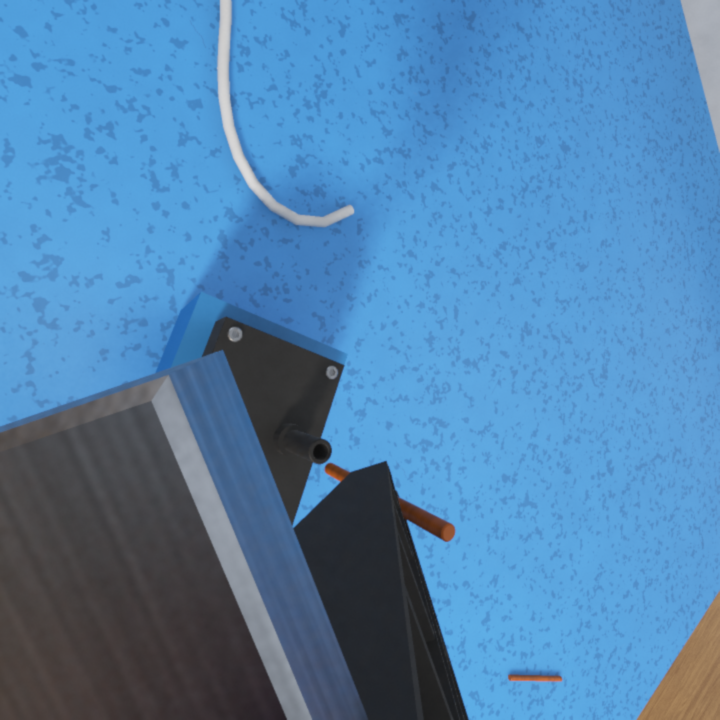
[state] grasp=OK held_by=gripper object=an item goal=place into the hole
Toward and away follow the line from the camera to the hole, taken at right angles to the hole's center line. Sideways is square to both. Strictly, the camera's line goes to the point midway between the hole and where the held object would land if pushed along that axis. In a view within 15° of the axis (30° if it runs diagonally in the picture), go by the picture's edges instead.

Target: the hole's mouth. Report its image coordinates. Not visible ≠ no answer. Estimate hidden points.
(320, 451)
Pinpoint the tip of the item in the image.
(329, 468)
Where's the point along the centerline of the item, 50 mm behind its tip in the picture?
(413, 513)
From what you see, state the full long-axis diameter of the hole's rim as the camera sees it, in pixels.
17 px
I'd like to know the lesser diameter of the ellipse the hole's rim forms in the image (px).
15 px
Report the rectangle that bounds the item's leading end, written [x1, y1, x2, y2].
[323, 462, 334, 474]
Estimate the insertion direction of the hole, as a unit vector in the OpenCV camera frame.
[-0.48, 0.02, 0.88]
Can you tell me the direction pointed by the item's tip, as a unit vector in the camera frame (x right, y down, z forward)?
[-0.48, -0.02, 0.88]
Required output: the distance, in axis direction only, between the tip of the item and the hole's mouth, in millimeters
2 mm
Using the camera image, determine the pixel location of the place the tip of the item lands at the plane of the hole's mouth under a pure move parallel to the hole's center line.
(326, 467)
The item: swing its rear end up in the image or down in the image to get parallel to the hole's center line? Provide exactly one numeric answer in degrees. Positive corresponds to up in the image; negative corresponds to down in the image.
2
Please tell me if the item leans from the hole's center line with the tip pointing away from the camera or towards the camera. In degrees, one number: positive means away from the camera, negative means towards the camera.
-1
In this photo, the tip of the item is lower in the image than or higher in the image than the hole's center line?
lower
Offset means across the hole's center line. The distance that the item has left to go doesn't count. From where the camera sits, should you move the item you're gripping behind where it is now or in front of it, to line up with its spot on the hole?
In front
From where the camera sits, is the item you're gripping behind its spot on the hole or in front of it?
Behind
